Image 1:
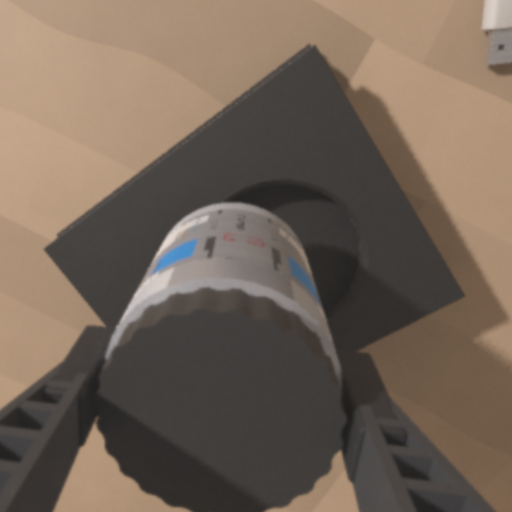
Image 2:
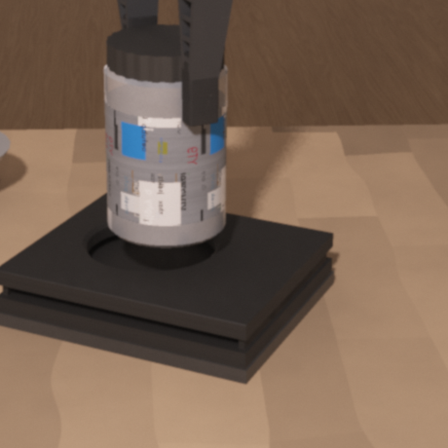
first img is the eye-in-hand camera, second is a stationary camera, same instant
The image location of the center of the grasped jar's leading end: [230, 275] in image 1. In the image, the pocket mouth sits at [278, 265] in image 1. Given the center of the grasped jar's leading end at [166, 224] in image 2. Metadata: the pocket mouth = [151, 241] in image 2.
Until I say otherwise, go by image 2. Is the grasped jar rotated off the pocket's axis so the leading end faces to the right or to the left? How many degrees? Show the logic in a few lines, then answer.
Leading end at [166, 224]
50 mm back along its center line: [166, 128]
If it were straight, that would be at [166, 128]
The difference has a component of 0.3 px to the right
At about 2.1 px/mm, that's 0.3 / 2.1 = 0.1 mm
Its tail end leans asin(0.1 / 50) = 0° that way
=> 0 degrees
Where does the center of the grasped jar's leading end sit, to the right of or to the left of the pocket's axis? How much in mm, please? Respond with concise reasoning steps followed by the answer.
Leading end at [166, 224], pocket at [151, 241]
Gap along the axis ≈ 17.0 mm
Pushed straight in, it lands at [167, 256]
Its miss has a component of 15.4 px to the right
Scale that way ≈ 1.99 px/mm
Offset = 15.4 / 1.99 = 7.7 mm
=> 7.7 mm right
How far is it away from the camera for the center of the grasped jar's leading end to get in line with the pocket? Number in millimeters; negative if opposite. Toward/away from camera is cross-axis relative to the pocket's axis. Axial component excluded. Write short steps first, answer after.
Image 2: leading end at [166, 224], pocket at [151, 241]
Image 1: leading end at [230, 275], pocket at [278, 265]
Let g be the gap along the axis, d the offset away from image 2's camera, and s the offset to the right in image 2
s ≈ 7.7 mm
In image 2 it looks 8.3 mm out along the axis: 0.91 g + 0.41 d = 8.3
In image 1 it looks -18.5 mm across the axis (right is positive): 0.77 d - 0.64 s = -18.5
Solving: g = 17.1 mm, d = -17.6 mm
=> +17.6
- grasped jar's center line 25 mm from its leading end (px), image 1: [227, 300]
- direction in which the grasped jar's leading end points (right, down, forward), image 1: [0.16, -0.38, 0.91]
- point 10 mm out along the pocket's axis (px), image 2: [151, 223]
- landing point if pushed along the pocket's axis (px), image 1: [231, 261]
